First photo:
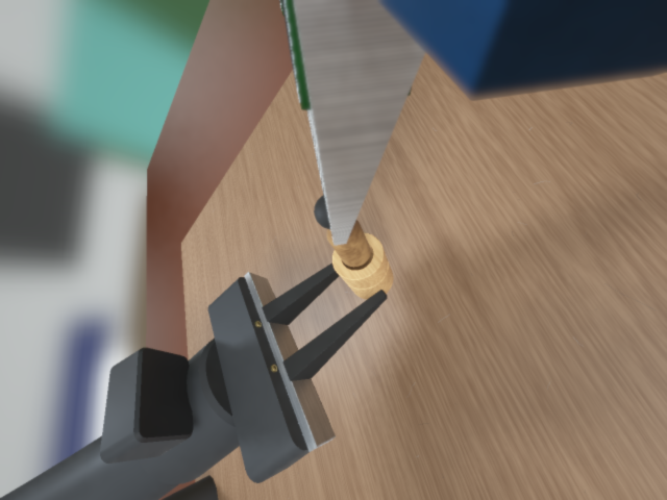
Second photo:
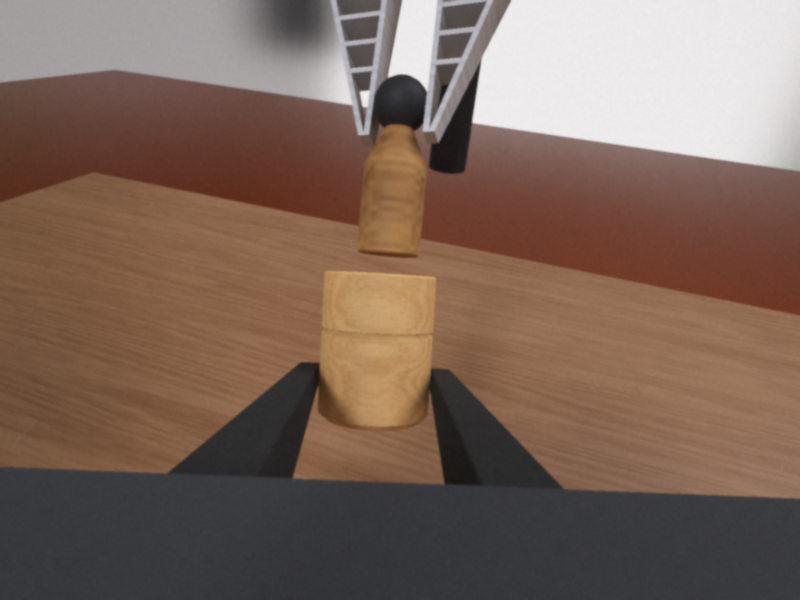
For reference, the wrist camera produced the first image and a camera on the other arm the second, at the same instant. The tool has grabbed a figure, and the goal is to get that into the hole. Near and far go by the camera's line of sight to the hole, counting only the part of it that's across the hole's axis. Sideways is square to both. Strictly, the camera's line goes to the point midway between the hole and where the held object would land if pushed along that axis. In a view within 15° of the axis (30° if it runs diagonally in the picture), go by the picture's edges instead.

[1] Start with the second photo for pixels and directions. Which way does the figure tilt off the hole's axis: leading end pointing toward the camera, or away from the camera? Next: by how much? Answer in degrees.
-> Toward, 1 degree
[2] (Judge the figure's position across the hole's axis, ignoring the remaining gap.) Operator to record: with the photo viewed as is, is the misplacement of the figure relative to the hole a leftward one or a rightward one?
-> Rightward
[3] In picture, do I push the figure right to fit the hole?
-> No
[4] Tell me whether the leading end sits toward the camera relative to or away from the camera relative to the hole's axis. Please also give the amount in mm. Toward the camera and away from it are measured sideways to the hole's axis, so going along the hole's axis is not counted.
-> Toward, 0.2 mm
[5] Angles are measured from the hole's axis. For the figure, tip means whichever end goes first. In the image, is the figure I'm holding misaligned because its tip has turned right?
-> No
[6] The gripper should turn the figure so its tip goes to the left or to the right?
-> So the tip goes to the right.
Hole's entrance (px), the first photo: (357, 255)
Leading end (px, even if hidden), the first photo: (355, 252)
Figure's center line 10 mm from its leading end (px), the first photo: (351, 245)
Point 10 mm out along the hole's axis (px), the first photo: (352, 247)
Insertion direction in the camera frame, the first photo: [0.34, 0.45, 0.82]
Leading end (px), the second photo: (387, 254)
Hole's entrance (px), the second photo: (380, 274)
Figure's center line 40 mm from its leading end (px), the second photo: (400, 112)
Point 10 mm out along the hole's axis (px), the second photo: (382, 239)
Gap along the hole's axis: 5.6 mm
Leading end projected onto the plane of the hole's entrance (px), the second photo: (386, 274)
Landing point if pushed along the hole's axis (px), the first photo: (358, 257)
